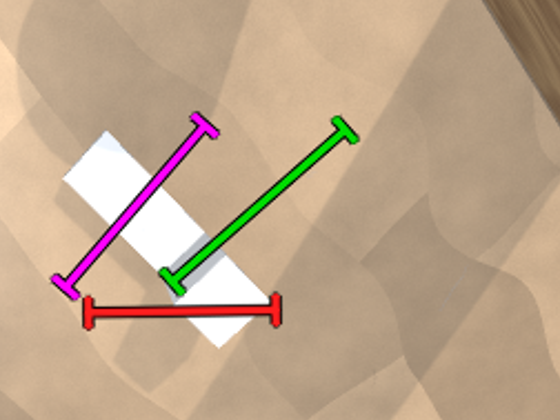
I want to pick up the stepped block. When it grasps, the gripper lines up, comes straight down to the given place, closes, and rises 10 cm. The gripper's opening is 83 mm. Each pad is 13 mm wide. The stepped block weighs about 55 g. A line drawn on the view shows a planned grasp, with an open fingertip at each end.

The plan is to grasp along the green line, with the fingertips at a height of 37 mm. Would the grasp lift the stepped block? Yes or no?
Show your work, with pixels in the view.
Open fingertips: [172, 281] and [345, 130]
Way in: a finger hits the stepped block at [188, 307].
Answer: No
